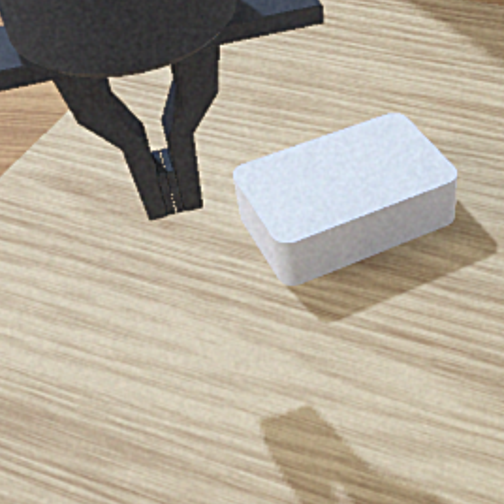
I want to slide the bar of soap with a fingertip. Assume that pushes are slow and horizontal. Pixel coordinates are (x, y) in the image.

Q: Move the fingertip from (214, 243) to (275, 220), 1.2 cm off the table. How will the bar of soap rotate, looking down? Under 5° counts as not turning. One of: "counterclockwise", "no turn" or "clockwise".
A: no turn
